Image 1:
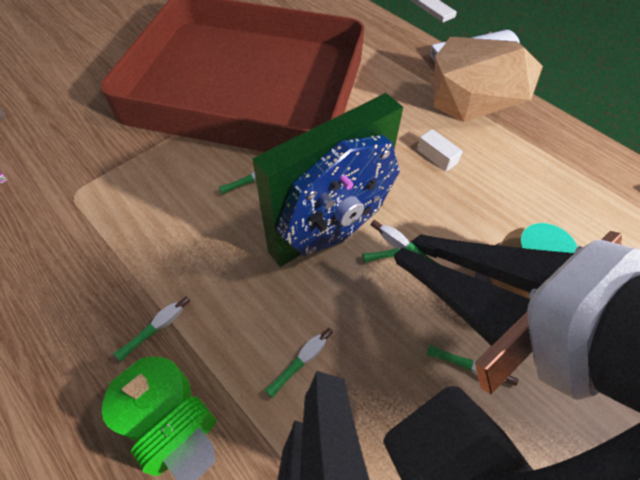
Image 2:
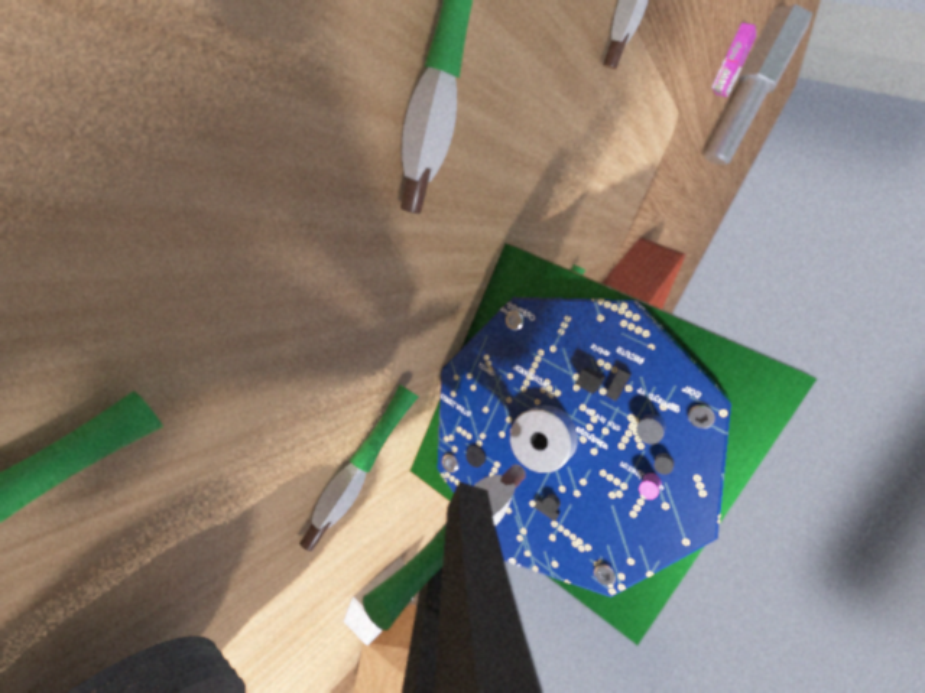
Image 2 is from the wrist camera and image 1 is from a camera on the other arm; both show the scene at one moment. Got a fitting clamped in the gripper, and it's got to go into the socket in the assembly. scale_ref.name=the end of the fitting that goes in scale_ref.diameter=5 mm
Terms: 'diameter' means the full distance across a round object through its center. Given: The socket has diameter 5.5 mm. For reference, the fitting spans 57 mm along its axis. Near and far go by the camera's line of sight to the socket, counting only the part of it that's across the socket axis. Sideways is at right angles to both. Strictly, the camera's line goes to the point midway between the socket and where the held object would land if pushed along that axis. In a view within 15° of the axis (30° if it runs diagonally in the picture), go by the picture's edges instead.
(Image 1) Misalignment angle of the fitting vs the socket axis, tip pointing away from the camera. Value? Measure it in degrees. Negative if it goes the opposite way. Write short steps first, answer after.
If it were straight, the fitting would be seen about 67° from end-on
It's seen about 73° from end-on
Its tail end leans 73 - 67 = 6° further from the camera, so its tip points nearer to the camera
=> -6
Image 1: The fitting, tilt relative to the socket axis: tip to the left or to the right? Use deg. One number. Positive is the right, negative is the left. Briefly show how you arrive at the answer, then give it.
Tip at (372, 222)
30 mm back along its center line: (409, 248)
If it were straight, that would be at (402, 253)
The difference has a component of 8.5 px to the right
At about 1.59 px/mm, that's 8.5 / 1.59 = 5.3 mm
Its tail end leans asin(5.3 / 30) = 10° that way, so its tip points to the left
=> -10
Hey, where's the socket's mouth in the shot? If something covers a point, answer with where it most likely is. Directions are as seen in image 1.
(353, 215)
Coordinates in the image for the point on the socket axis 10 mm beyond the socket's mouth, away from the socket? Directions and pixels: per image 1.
(362, 225)
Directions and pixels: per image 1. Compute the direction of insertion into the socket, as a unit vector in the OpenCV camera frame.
[-0.59, -0.68, 0.44]
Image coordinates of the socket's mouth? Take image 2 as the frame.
(539, 441)
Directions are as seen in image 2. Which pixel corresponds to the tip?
(518, 472)
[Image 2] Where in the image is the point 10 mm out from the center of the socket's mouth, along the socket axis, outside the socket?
(527, 449)
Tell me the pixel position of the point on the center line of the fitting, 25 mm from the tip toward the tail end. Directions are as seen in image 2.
(470, 519)
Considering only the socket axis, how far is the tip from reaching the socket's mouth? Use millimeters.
12.5 mm
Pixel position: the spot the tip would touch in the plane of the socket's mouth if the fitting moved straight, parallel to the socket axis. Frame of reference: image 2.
(533, 460)
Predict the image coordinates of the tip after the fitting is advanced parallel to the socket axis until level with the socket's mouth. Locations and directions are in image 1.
(360, 210)
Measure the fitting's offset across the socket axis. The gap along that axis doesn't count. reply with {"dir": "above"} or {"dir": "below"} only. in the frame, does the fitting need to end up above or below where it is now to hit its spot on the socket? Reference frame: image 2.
{"dir": "above"}
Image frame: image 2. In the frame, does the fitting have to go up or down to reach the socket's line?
It has to go up in the frame.
